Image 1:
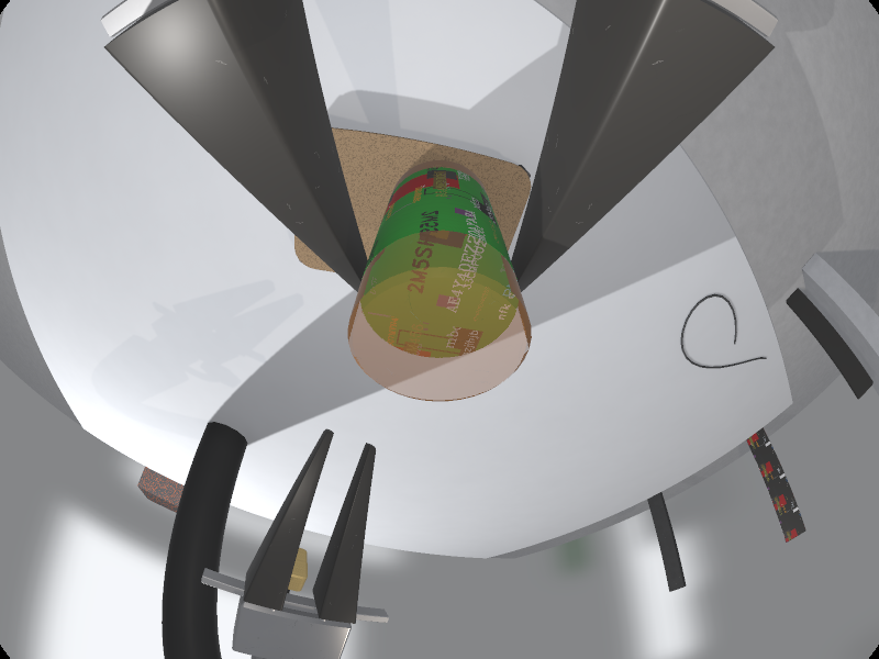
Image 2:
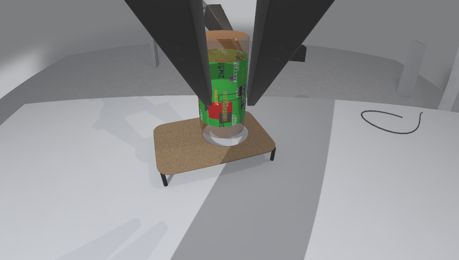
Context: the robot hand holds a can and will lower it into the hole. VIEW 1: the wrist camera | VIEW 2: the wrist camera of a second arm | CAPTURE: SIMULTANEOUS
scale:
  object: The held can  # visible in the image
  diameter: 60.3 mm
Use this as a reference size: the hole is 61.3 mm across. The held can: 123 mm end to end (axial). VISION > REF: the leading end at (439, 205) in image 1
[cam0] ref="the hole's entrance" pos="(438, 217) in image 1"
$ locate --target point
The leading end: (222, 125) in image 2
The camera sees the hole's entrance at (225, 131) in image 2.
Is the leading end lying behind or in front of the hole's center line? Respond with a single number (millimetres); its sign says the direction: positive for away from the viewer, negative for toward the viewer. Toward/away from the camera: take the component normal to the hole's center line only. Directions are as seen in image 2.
+9
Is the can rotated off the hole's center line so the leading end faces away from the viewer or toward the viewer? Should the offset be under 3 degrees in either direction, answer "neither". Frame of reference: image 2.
neither
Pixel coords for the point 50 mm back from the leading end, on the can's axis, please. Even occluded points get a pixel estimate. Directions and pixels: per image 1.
(439, 242)
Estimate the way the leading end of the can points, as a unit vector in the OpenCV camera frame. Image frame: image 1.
[0.00, -0.68, 0.74]
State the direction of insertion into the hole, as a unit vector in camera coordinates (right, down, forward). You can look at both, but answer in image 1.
[0.00, -0.67, 0.75]
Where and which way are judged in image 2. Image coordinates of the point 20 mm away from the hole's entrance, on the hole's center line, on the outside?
(225, 118)
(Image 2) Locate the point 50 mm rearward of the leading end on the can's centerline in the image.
(222, 92)
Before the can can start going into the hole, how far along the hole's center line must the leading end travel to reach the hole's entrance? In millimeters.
4 mm
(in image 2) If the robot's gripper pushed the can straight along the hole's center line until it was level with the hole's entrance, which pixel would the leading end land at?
(222, 127)
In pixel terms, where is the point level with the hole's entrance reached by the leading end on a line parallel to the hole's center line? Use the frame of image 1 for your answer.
(439, 203)
